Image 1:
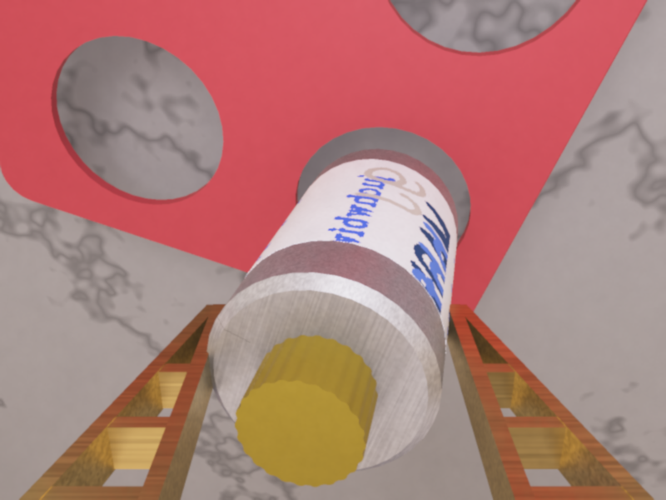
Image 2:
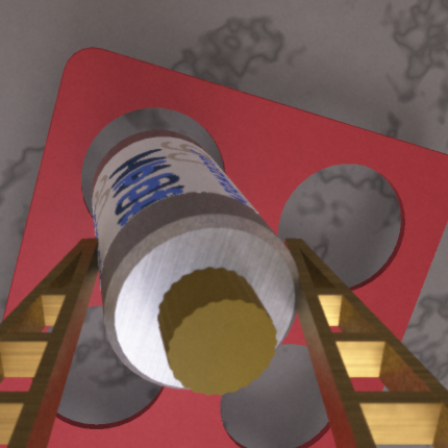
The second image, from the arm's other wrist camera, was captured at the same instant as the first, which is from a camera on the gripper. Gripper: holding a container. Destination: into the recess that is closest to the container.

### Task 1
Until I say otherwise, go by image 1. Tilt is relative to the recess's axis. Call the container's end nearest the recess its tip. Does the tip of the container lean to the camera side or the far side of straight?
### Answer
It leans to the far side, by 8°.
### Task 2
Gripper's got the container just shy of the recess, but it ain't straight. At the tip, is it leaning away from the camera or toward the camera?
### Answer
Away
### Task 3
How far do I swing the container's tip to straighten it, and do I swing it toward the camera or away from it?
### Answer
8°, toward the camera
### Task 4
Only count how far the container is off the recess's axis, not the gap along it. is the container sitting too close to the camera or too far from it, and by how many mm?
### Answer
too close to the camera, 1.4 mm
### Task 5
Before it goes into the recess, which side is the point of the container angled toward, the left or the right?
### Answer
It's angled toward the right.
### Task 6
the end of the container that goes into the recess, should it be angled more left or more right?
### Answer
left
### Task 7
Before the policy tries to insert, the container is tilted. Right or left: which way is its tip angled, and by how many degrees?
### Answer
Right, 4 degrees
